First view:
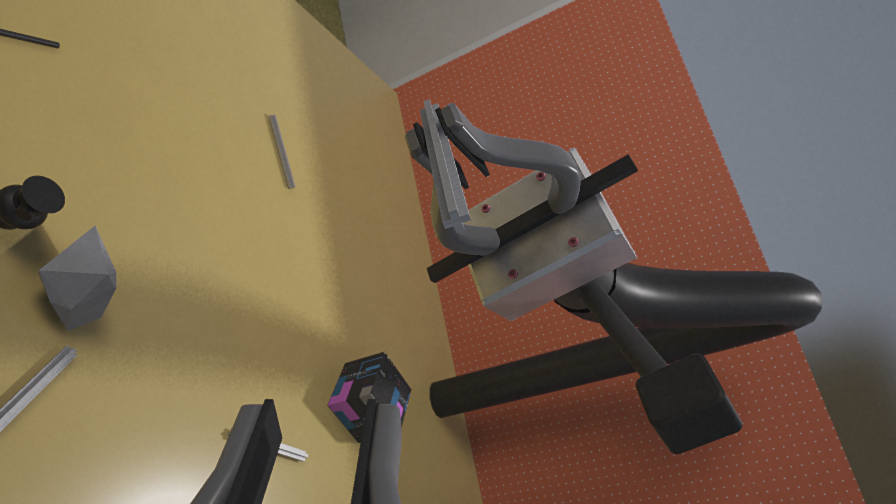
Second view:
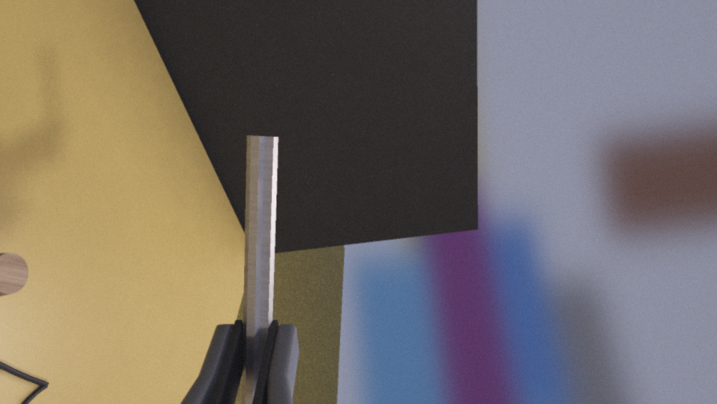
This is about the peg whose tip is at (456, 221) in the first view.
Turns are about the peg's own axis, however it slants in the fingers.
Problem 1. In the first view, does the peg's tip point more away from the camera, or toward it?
toward

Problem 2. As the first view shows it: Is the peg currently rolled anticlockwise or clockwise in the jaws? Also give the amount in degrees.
16 degrees clockwise
